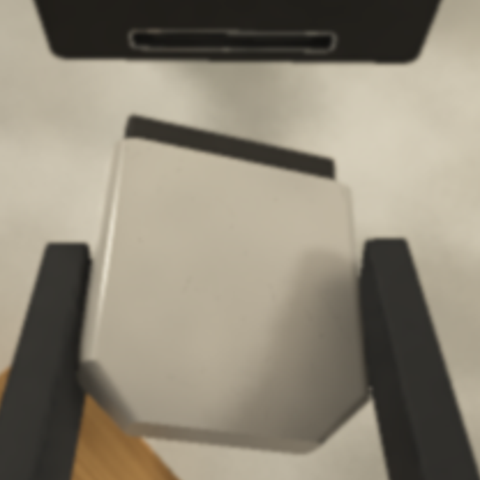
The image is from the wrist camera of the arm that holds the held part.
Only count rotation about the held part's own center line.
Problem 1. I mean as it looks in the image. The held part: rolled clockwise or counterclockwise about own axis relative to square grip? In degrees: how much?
clockwise, 18°

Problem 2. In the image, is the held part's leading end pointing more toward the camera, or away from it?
away

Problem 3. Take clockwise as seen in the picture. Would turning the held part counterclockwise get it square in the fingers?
yes

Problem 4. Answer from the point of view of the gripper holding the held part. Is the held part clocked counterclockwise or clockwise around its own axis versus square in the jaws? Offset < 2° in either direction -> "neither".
clockwise
